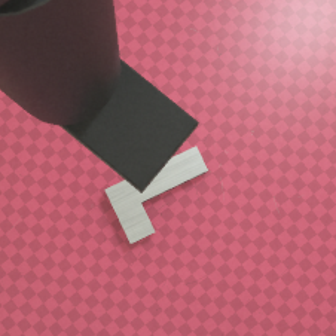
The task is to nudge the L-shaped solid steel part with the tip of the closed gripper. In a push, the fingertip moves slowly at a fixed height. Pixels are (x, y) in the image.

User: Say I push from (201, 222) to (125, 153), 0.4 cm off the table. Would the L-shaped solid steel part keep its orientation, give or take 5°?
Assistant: No.
